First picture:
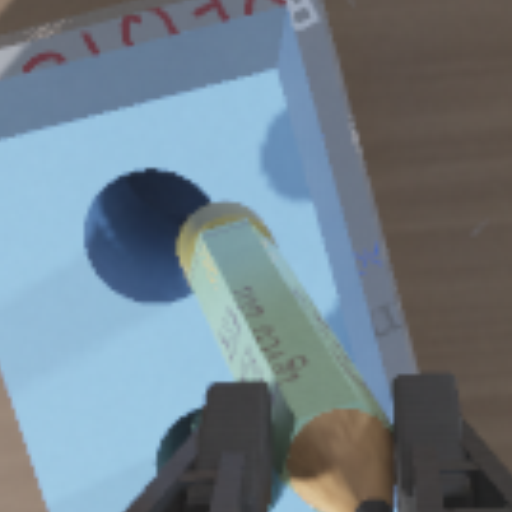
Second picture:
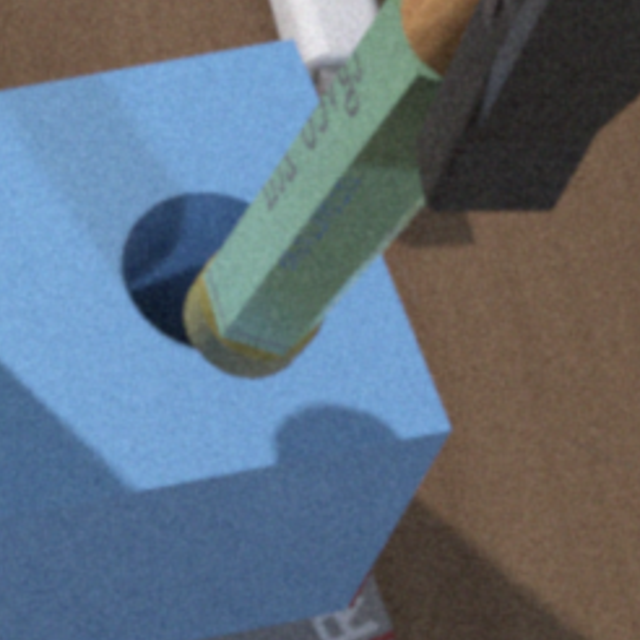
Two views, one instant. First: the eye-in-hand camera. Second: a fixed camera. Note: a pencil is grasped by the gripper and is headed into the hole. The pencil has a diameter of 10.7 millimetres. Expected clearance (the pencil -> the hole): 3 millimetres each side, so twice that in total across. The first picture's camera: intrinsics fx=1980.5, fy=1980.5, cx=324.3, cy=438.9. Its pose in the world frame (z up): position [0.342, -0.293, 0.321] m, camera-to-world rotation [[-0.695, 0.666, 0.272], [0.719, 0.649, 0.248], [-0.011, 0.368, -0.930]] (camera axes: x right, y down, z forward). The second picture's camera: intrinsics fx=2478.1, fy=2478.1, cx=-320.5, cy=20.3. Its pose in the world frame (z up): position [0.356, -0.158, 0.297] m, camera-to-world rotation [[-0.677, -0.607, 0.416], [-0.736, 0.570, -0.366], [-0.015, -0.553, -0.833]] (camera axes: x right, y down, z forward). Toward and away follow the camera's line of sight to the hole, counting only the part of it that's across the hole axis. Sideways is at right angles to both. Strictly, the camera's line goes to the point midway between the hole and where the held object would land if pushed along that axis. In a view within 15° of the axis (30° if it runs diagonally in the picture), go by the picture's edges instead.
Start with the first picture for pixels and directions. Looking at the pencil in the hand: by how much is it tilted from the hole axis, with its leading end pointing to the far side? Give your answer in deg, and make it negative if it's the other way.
4
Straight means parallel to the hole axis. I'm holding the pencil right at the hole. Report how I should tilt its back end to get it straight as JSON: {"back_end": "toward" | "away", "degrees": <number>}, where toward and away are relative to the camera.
{"back_end": "away", "degrees": 4}
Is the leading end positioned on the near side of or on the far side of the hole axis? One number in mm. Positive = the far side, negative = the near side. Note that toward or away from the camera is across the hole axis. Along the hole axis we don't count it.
-3.5
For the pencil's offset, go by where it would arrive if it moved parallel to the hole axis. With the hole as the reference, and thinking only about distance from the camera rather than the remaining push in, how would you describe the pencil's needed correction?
Further from the camera
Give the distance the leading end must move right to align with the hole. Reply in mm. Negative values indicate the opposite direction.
-8.0
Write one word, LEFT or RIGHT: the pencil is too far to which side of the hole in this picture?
RIGHT
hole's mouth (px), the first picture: (153, 237)
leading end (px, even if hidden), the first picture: (222, 244)
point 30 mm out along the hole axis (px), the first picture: (127, 315)
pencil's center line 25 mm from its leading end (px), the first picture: (256, 305)
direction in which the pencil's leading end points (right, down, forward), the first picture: [-0.19, -0.34, 0.92]
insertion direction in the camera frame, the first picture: [0.01, -0.37, 0.93]
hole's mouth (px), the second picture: (212, 270)
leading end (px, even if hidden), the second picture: (244, 322)
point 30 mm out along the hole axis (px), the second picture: (272, 98)
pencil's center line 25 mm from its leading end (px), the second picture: (309, 237)
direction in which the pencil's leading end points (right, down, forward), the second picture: [0.01, 0.38, 0.93]
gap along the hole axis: 6.9 mm
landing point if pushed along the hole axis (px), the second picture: (230, 357)
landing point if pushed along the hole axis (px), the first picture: (226, 228)
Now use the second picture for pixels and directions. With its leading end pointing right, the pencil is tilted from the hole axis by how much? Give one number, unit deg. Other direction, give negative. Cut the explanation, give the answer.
-5
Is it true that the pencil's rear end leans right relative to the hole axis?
yes
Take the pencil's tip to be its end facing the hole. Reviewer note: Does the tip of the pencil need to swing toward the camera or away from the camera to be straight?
The tip needs to swing 10° toward the camera.
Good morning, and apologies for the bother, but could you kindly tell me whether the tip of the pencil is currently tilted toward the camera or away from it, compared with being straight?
Away
